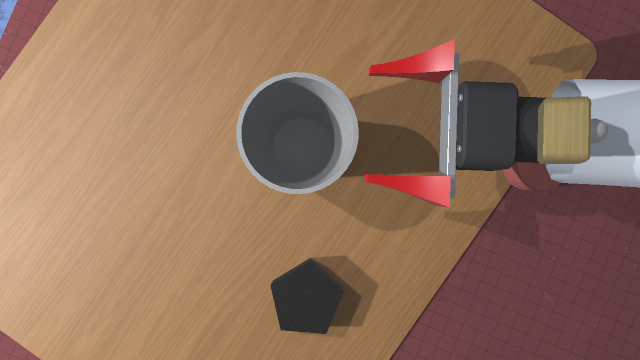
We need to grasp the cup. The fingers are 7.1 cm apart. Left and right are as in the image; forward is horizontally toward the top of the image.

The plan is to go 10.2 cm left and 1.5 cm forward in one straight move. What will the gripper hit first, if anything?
The cup
